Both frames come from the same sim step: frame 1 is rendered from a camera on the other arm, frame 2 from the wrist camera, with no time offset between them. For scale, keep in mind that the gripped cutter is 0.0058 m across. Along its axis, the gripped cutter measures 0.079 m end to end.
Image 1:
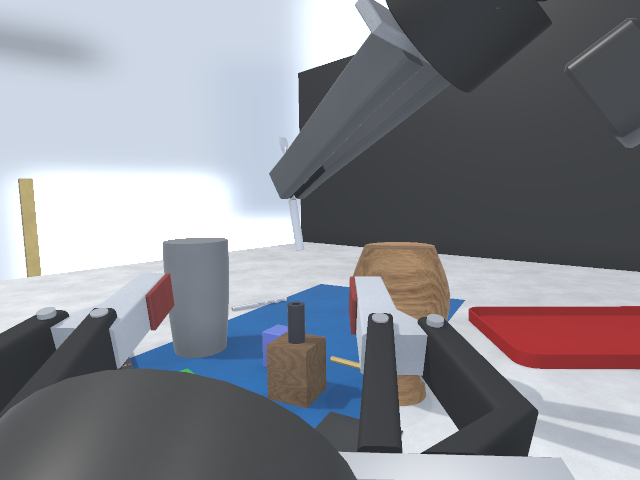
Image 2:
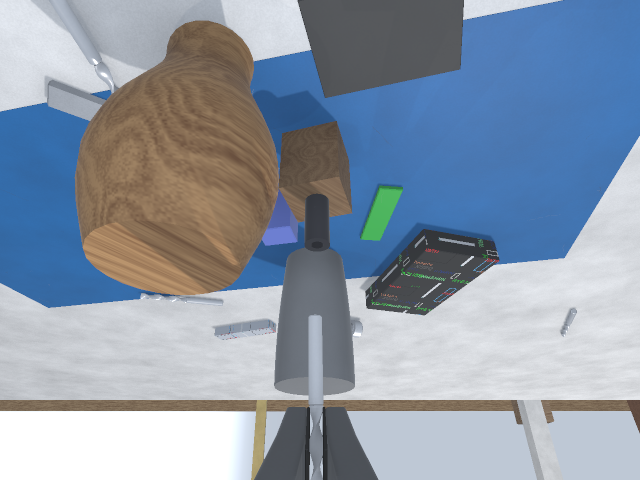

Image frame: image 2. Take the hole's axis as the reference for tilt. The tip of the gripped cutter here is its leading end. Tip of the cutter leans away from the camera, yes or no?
No
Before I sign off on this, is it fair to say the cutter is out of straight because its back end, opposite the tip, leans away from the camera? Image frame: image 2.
Yes
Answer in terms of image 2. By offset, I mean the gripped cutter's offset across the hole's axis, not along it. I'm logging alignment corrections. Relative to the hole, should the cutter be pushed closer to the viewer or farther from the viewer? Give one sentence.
It should be pushed farther from the viewer.
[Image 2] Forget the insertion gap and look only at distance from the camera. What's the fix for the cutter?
Move it away from the camera.
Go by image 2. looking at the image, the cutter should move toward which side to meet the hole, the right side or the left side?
the right side
